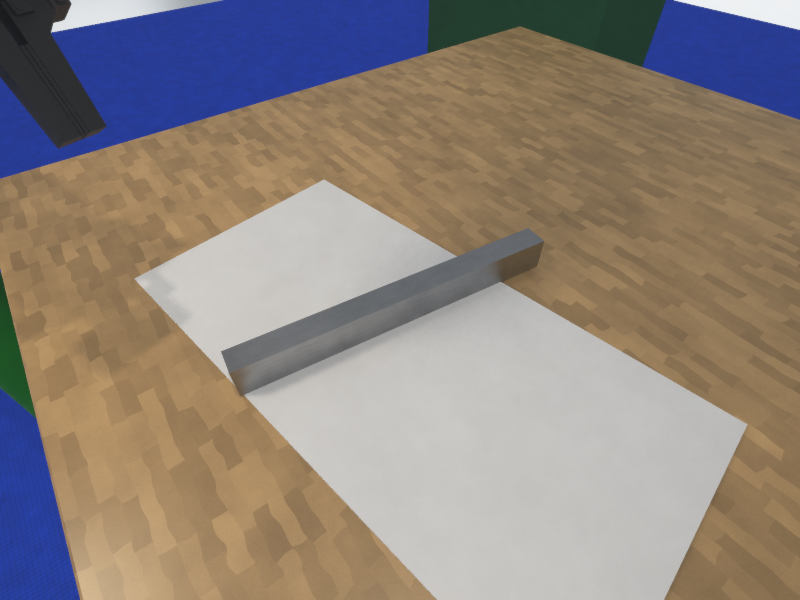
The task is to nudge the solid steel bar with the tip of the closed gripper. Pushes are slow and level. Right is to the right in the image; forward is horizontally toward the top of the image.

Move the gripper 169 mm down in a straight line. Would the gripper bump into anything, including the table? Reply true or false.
true
